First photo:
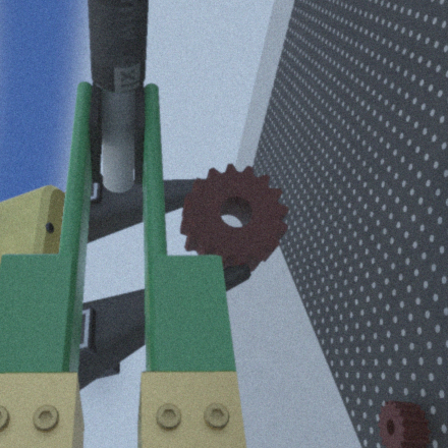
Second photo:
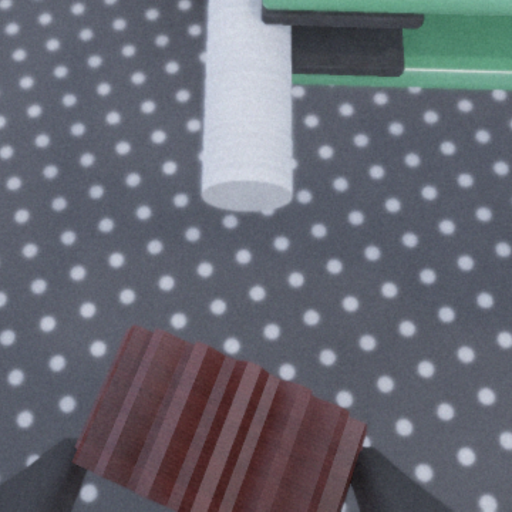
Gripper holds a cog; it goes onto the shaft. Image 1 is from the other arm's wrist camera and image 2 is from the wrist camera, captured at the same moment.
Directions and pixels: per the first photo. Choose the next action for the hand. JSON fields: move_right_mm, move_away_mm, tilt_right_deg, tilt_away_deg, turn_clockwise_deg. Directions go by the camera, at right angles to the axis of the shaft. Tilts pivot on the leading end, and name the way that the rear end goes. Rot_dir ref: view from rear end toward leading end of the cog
{"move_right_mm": -43.0, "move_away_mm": -5.1, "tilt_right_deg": 1, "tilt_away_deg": -21, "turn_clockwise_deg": 0}
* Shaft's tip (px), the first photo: (118, 181)
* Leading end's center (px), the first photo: (236, 211)
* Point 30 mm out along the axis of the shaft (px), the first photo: (118, 235)
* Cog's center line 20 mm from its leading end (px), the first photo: (228, 228)
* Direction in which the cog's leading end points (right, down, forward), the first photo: [0.03, -0.36, -0.93]
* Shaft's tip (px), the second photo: (246, 196)
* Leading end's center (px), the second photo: (245, 379)
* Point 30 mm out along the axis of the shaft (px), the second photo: (242, 476)
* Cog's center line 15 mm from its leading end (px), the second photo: (207, 478)
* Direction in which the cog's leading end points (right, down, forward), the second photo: [0.38, -0.85, 0.37]
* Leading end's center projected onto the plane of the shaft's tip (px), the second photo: (246, 290)
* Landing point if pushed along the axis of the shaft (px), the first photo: (242, 185)
